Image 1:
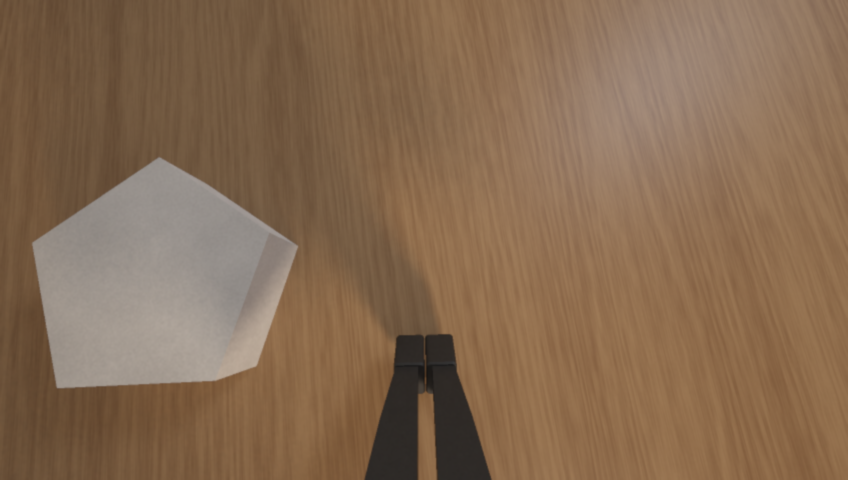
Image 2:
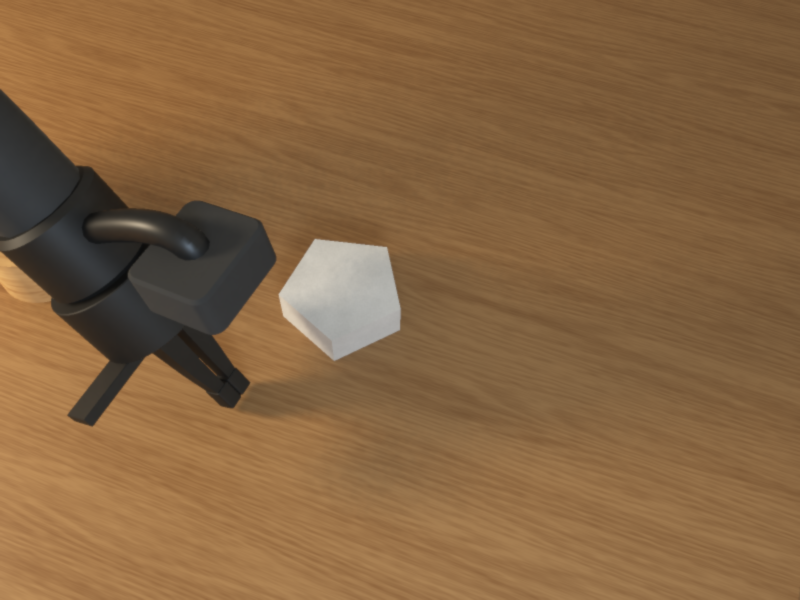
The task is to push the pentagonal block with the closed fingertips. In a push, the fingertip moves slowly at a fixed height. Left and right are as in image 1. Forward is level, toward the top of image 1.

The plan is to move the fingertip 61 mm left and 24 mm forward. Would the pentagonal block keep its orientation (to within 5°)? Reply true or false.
false
